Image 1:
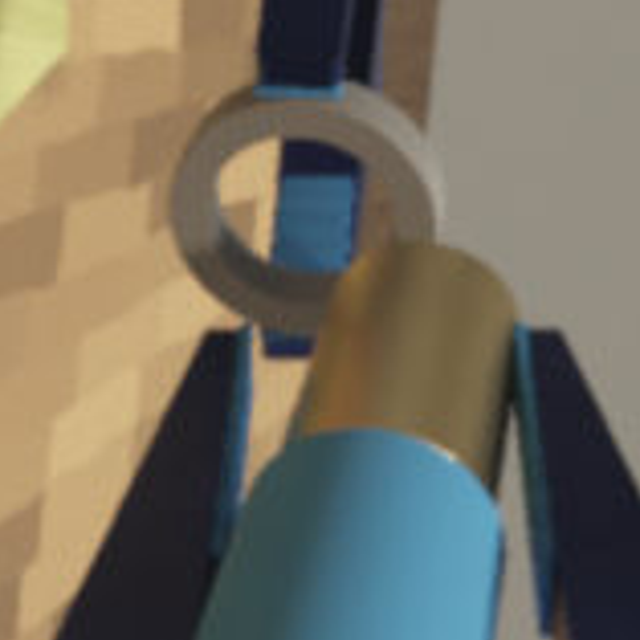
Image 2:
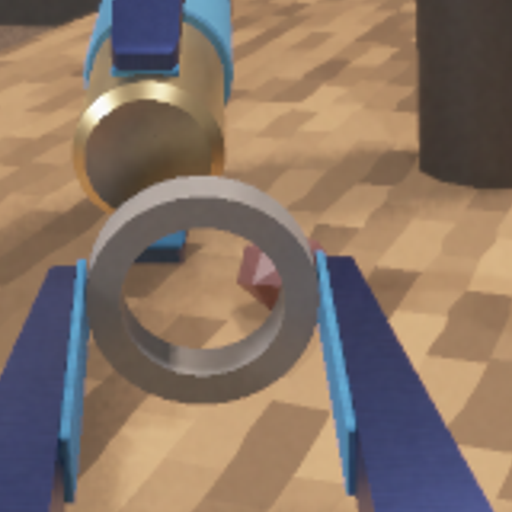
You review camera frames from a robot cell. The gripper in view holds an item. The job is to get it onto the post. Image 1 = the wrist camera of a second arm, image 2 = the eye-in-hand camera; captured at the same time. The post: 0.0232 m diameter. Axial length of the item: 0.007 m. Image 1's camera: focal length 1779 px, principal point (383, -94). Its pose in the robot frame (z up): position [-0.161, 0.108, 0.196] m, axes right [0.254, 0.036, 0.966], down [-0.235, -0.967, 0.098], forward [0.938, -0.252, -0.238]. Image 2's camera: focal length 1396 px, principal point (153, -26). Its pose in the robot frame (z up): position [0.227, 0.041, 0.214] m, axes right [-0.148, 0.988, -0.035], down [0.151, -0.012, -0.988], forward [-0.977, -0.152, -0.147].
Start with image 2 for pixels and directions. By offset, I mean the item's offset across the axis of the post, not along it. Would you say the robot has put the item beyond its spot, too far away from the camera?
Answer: Yes

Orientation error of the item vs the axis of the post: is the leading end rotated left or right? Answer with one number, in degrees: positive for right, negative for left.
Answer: -2

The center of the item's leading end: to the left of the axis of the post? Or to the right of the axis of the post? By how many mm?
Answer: 9.1 mm right

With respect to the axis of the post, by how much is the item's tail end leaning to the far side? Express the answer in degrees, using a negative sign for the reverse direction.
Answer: 2
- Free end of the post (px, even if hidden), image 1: (426, 317)
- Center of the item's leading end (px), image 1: (302, 222)
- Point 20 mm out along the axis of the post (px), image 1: (447, 231)
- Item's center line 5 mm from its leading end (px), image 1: (308, 201)
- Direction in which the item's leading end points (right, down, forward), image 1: [-0.12, 0.37, -0.92]
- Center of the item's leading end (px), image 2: (201, 278)
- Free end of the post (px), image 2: (148, 159)
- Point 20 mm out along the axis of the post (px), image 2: (141, 215)
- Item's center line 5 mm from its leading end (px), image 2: (202, 295)
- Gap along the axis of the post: 6.3 mm
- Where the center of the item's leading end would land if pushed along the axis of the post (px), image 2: (201, 259)
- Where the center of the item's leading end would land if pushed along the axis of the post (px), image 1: (291, 249)
